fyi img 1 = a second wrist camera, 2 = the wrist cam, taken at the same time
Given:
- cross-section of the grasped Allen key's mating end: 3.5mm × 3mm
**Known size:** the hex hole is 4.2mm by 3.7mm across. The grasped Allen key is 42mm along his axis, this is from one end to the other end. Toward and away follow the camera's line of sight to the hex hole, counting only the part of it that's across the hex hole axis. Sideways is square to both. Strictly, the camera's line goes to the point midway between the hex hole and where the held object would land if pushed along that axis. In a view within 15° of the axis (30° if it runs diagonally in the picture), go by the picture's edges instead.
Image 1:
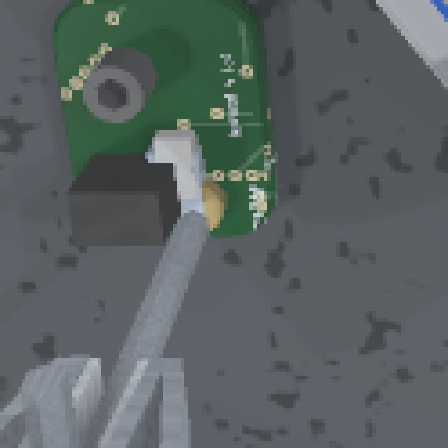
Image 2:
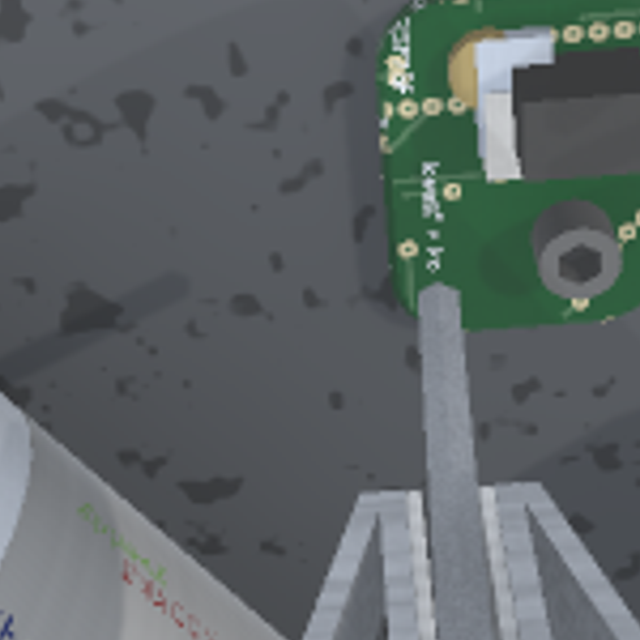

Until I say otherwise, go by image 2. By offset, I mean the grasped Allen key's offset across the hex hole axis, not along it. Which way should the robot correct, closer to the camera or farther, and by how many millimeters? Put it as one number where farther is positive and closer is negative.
+9.3 mm

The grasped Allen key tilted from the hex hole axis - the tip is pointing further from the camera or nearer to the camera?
Further

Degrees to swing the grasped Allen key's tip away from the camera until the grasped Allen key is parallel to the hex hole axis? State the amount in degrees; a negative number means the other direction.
-2

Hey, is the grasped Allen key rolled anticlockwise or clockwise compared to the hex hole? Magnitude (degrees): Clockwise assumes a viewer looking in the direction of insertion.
Hard to tell from this view: somewhere between 19° clockwise and 11° anticlockwise. A closer look or another angle would help.

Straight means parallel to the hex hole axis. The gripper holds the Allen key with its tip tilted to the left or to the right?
The tip is tilted to the right.
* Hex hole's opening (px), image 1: [112, 94]
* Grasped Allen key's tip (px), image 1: [194, 222]
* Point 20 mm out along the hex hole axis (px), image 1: [46, 187]
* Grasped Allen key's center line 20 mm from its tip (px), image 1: [142, 350]
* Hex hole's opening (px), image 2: [580, 264]
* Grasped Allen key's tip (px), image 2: [438, 300]
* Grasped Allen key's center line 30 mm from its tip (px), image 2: [458, 566]
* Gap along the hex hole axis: 15.0 mm
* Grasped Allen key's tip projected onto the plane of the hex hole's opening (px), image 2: [424, 203]
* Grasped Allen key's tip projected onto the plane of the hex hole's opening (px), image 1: [230, 150]
